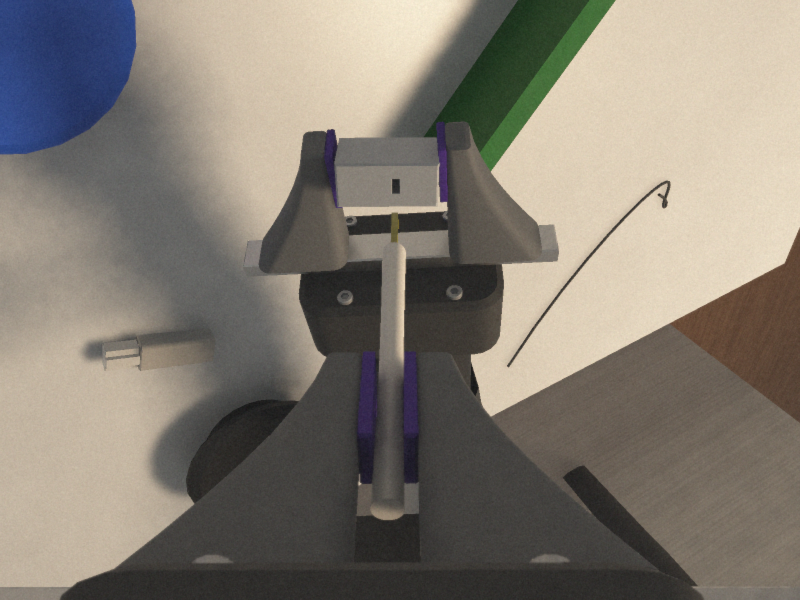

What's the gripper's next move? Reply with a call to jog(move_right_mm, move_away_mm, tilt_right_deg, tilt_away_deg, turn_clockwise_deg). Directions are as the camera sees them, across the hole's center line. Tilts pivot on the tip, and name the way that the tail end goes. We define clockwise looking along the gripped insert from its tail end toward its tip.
jog(0.1, 1.6, 0, -5, 0)
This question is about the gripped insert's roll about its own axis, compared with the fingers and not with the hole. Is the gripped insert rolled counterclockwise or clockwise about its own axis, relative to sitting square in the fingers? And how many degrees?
0.0°
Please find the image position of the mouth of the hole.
(395, 186)
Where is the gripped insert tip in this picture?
(395, 218)
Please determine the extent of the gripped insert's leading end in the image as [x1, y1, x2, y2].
[391, 212, 398, 225]
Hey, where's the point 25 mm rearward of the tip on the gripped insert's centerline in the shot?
(393, 289)
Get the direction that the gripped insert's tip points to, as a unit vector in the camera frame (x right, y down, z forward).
[0.01, -0.67, 0.74]
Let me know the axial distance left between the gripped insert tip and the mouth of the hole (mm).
19.6
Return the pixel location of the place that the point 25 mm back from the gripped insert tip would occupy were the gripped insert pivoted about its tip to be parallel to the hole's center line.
(393, 280)
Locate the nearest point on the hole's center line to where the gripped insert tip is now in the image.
(395, 224)
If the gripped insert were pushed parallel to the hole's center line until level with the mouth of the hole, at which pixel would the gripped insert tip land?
(395, 180)
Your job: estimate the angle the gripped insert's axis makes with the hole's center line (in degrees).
5.5
